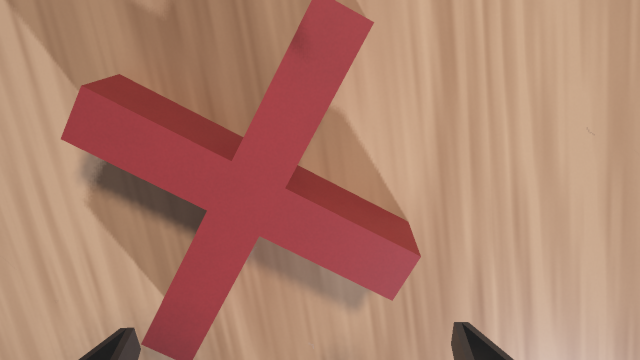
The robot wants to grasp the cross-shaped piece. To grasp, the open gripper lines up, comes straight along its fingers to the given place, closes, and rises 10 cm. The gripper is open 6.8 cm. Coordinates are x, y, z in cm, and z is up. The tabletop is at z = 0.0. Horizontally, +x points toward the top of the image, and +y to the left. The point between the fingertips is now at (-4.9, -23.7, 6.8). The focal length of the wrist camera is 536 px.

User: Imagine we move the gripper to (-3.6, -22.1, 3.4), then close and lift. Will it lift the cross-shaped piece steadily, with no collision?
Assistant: No.

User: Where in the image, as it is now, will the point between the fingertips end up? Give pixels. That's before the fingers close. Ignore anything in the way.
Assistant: (240, 219)

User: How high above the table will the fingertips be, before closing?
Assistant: 3.4 cm

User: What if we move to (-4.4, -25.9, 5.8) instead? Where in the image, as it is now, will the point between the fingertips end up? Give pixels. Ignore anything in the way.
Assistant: (393, 290)

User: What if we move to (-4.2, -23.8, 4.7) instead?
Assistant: (302, 263)
